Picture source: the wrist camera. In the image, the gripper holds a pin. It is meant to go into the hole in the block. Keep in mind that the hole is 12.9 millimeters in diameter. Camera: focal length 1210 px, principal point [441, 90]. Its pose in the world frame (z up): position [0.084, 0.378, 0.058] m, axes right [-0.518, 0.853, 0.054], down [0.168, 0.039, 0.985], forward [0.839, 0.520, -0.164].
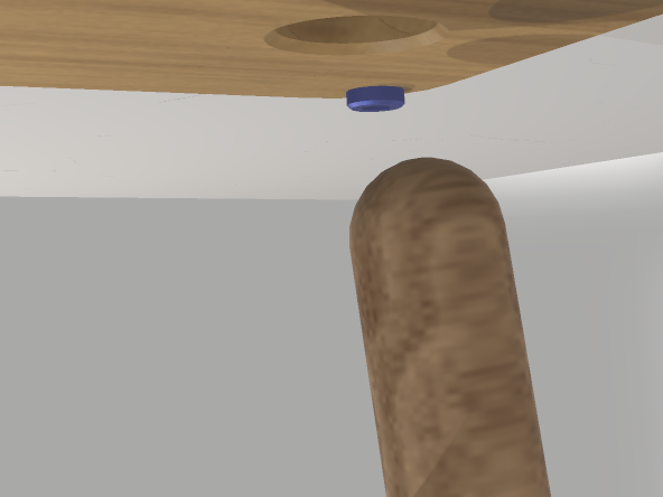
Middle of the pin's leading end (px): [415, 159]
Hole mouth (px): [356, 36]
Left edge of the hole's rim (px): [274, 40]
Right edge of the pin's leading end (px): [430, 157]
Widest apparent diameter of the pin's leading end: 31 px
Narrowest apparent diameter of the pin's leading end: 3 px
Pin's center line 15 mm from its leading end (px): [445, 346]
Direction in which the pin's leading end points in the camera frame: [-0.16, -0.97, 0.16]

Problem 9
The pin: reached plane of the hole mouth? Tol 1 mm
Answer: No
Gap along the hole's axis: 9 mm

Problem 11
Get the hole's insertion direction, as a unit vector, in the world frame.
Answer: [0.00, 0.00, -1.00]

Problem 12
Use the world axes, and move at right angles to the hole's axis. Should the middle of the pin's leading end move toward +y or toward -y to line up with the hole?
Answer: -y

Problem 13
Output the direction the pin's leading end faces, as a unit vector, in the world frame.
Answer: [0.05, -0.09, -0.99]

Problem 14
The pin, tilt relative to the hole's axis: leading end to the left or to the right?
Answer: Left

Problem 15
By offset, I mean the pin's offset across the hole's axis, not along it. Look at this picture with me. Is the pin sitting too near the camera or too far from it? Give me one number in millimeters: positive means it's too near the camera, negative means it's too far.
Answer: -4 mm

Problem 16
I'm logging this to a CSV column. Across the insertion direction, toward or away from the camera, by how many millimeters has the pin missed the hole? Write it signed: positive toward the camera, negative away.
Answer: -4

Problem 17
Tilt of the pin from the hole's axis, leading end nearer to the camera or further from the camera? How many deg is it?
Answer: 0°
